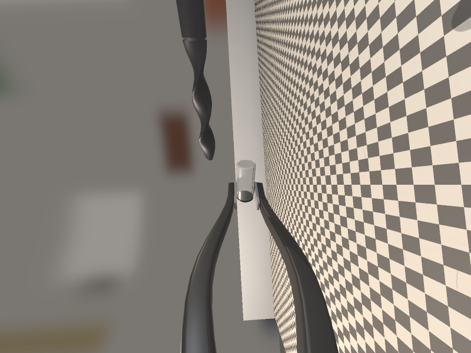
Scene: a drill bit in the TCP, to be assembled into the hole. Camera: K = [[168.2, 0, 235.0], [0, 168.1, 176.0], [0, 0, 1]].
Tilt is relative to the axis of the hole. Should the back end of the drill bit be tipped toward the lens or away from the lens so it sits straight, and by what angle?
Away from the lens, 11.3°

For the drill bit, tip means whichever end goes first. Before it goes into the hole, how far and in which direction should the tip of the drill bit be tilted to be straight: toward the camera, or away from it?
11.3° toward the camera

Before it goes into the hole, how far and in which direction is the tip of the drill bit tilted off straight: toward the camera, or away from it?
11.3° away from the camera

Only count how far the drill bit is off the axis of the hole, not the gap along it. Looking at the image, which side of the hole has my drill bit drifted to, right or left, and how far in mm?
Left, 29.3 mm
